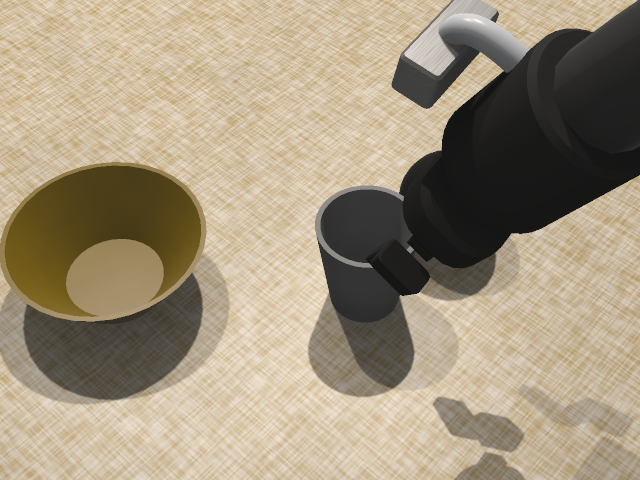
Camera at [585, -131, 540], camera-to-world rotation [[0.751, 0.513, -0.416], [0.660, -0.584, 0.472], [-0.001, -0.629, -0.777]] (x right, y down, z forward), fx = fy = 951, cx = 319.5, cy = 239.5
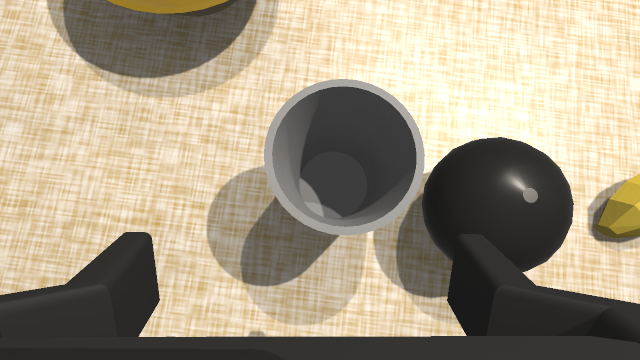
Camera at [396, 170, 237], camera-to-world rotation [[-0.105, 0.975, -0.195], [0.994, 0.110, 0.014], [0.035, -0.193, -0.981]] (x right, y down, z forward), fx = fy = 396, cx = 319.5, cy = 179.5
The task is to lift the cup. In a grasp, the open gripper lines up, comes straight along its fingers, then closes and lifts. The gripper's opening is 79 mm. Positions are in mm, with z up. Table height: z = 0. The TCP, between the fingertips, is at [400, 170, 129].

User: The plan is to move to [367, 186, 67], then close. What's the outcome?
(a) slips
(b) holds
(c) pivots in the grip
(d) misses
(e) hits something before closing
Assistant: b

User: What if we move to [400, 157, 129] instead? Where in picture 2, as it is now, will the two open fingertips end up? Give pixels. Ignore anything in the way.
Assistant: [105, 264] and [402, 265]
